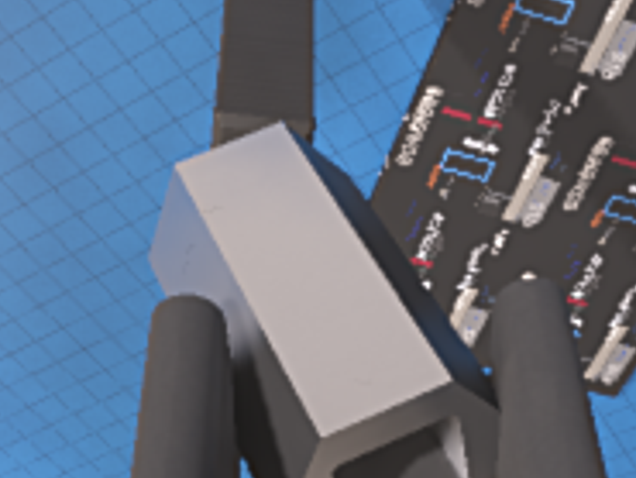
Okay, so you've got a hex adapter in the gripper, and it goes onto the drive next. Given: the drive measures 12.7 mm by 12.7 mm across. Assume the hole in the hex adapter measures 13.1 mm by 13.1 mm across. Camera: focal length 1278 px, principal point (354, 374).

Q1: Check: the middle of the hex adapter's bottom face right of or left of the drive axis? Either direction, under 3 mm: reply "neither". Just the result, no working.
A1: neither
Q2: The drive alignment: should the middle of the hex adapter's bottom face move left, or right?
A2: Right
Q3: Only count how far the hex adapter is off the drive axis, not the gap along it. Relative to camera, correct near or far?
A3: Far
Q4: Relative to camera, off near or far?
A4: Near
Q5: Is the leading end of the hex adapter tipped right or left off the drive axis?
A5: Left
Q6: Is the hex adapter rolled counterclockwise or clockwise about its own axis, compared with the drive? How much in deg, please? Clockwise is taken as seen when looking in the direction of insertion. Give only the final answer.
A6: 19° counterclockwise
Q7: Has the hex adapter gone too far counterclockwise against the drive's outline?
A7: Yes
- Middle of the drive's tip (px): (259, 166)
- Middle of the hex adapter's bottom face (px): (249, 215)
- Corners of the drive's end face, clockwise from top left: (220, 125), (307, 135), (296, 204), (214, 195)
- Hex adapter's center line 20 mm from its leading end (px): (312, 323)
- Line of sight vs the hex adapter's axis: 42°
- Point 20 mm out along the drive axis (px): (255, 266)
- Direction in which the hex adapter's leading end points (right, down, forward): [-0.39, -0.66, 0.64]
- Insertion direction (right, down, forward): [-0.03, -0.69, 0.72]
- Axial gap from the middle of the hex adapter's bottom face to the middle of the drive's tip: 12.1 mm
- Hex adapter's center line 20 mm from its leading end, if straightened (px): (243, 328)
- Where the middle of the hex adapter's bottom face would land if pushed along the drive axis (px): (252, 156)
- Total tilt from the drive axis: 21°
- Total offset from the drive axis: 1.7 mm
